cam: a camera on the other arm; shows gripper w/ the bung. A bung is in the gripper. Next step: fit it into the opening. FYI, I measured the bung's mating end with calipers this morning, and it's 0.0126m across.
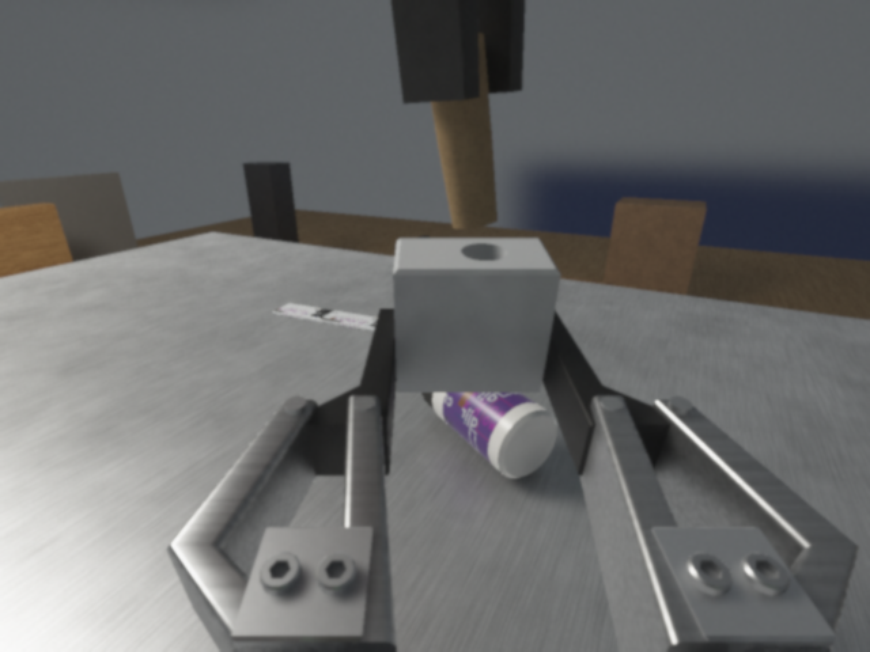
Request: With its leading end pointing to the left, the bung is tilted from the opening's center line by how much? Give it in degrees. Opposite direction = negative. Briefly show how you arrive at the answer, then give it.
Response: Leading end at (475, 223)
20 mm back along its center line: (464, 136)
If it were straight, that would be at (480, 136)
The difference has a component of 16.9 px to the left
At about 4.44 px/mm, that's 16.9 / 4.44 = 3.8 mm
Its back end leans asin(3.8 / 20) = 11° that way, so its leading end points to the right
So: -11
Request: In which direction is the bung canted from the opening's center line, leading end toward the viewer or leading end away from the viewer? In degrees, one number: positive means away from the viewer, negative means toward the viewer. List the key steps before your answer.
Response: If it were straight, the bung would be seen about 71° from end-on
It's seen about 81° from end-on
Its back end leans 81 - 71 = 10° away from the viewer, so its leading end points toward the viewer
So: -10
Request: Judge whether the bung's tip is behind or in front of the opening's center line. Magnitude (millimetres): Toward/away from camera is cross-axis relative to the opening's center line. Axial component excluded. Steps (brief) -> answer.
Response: Leading end at (475, 223), opening at (483, 251)
Gap along the axis ≈ 12.1 mm
Pushed straight in, it lands at (472, 268)
Its miss has a component of 17.7 px toward the viewer
Scale that way ≈ 1.49 px/mm
Offset = 17.7 / 1.49 = 11.9 mm
So: 11.9 mm in front
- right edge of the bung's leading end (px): (497, 220)
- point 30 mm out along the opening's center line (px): (492, 137)
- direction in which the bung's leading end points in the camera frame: [0.17, 0.92, 0.36]
